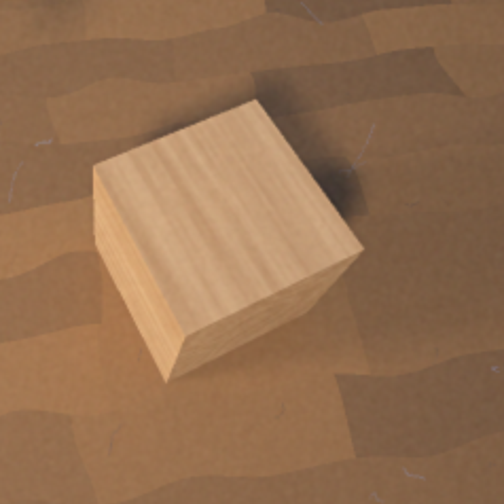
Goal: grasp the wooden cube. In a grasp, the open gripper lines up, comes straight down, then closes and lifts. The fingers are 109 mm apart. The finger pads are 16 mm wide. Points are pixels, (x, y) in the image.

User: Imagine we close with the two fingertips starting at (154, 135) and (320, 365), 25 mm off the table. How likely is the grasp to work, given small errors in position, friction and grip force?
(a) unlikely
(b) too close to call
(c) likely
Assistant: c
